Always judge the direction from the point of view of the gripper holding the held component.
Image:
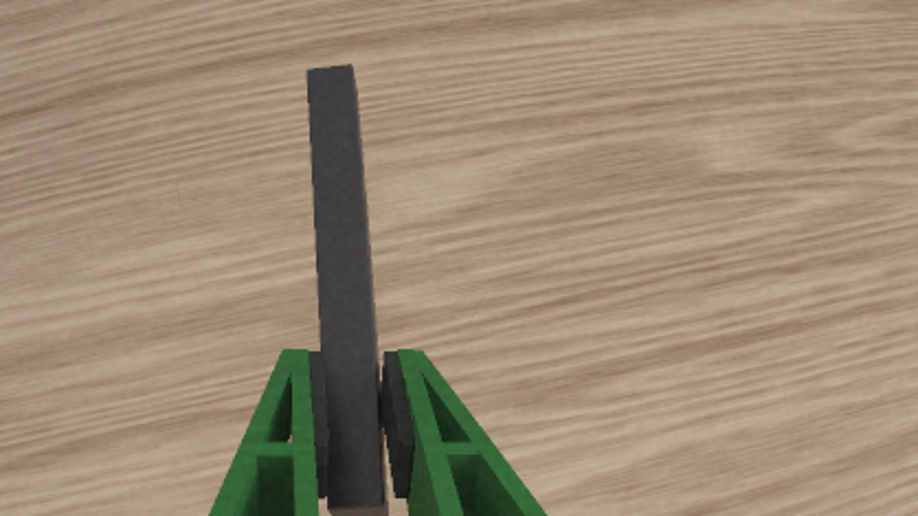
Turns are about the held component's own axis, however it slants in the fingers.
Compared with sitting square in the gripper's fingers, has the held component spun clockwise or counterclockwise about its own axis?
Counterclockwise
